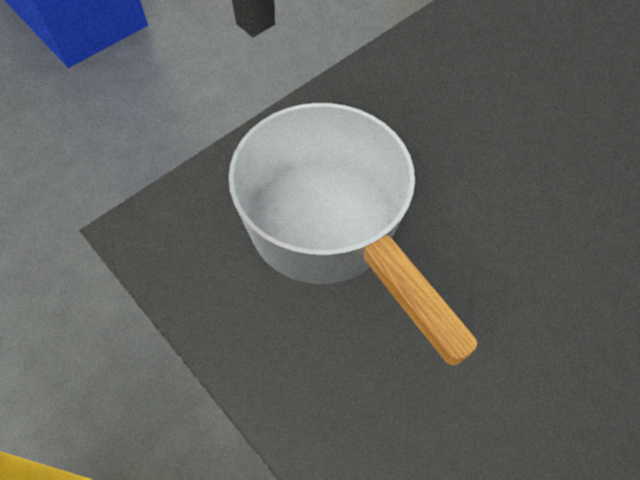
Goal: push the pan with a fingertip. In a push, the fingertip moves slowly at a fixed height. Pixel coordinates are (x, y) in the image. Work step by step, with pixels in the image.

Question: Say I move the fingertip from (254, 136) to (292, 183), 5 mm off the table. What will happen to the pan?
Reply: Center of mass: (324, 207)
Looking along the push, its line passes 2 mm right of the center of mass.
That leaves almost no lever to turn it.
Answer: It slides along with almost no turn.
